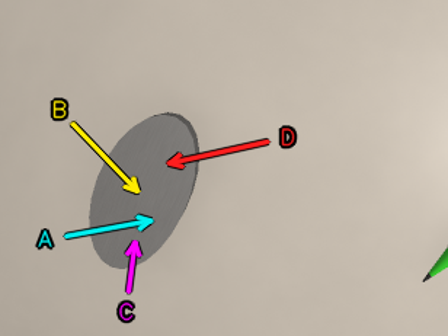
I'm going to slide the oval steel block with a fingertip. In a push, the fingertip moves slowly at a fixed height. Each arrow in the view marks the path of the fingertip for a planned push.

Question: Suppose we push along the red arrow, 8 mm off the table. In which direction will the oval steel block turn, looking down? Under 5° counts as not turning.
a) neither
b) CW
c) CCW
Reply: c
